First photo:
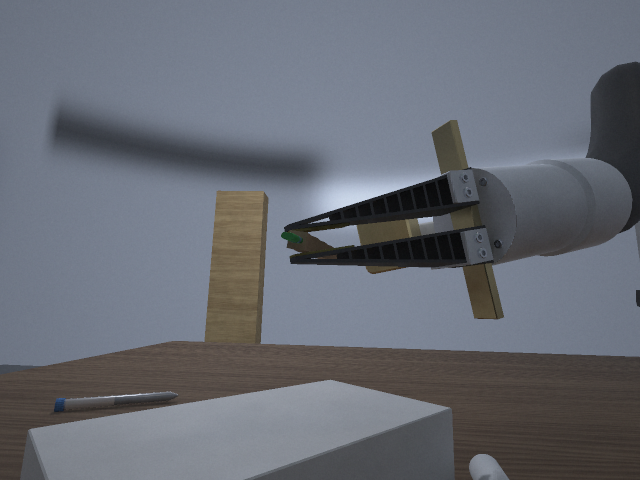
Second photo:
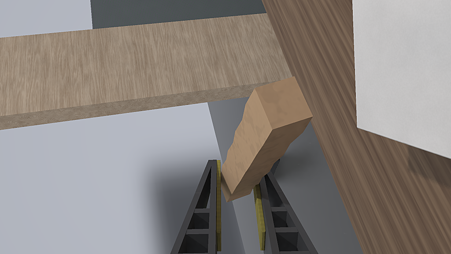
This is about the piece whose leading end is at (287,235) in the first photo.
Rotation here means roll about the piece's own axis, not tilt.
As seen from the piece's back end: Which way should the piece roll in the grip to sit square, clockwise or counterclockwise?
clockwise

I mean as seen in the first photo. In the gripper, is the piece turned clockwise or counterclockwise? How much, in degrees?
19 deg clockwise

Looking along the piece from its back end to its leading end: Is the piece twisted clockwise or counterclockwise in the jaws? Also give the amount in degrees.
19 deg counterclockwise
